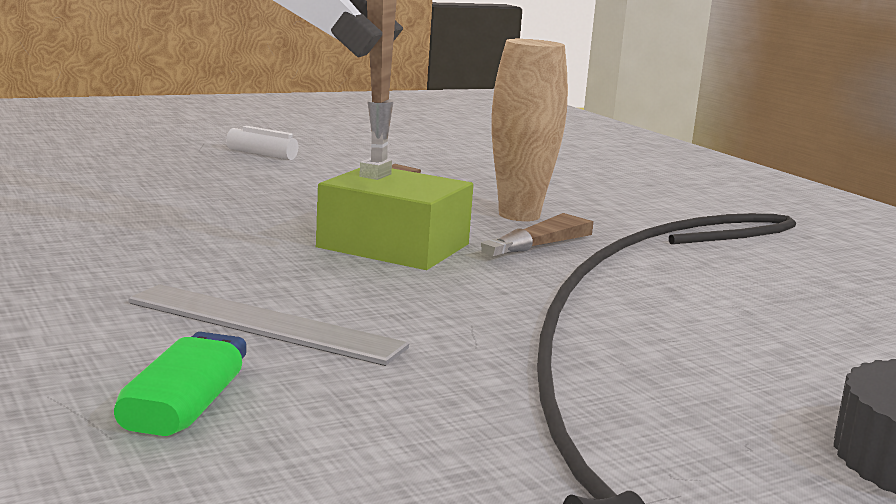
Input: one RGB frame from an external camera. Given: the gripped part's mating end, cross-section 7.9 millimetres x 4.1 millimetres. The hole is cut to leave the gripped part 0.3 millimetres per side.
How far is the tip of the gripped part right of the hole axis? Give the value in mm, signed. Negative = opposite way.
+1

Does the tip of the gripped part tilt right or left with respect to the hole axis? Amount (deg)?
right, 2.1 deg

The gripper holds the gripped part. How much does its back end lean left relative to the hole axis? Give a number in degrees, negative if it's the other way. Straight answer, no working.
+2.1

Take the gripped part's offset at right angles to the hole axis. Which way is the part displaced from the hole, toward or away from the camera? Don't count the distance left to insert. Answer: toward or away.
toward
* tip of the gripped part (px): [379, 160]
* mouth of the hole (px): [376, 160]
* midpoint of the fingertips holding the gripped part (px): [381, 42]
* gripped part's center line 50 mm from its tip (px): [381, 24]
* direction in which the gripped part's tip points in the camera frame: [-0.03, 0.96, 0.29]
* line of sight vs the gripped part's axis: 77.8 deg
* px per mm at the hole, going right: 2.4
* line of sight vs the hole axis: 77.2 deg
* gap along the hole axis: 9 mm
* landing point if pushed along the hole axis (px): [378, 182]
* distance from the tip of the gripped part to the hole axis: 39 mm
